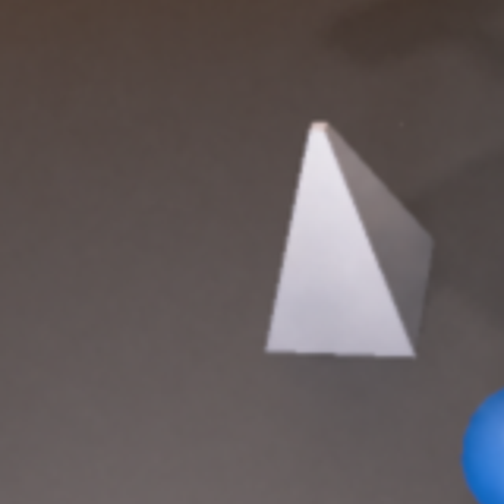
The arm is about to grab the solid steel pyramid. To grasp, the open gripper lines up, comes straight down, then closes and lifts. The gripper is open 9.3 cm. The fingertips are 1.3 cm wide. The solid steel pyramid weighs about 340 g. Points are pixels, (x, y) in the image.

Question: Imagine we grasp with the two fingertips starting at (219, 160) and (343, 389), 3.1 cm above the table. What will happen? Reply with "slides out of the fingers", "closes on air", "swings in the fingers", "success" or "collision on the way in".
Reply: slides out of the fingers
